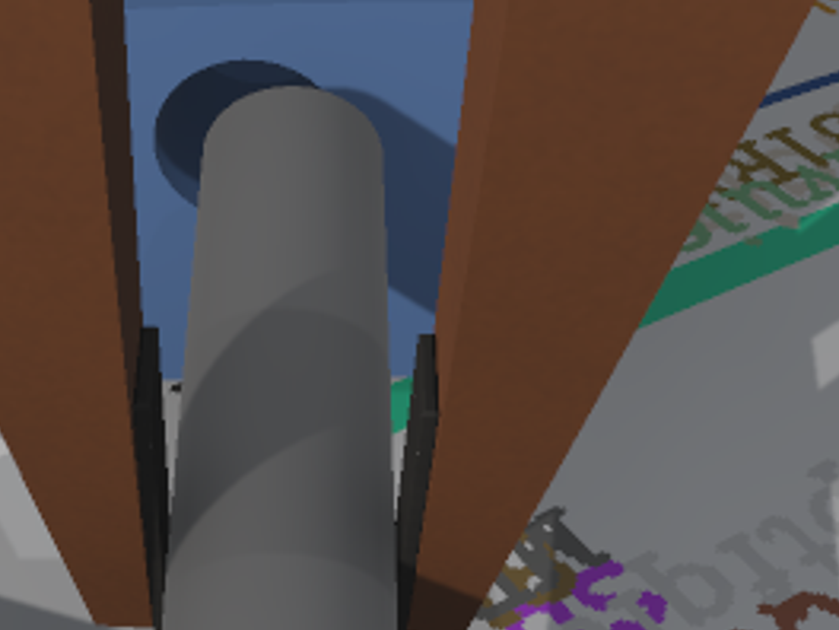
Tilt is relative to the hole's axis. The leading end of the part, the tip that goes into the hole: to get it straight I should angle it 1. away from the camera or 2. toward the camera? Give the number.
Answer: 1
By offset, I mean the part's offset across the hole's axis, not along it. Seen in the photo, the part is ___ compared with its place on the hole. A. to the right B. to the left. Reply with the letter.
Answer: A
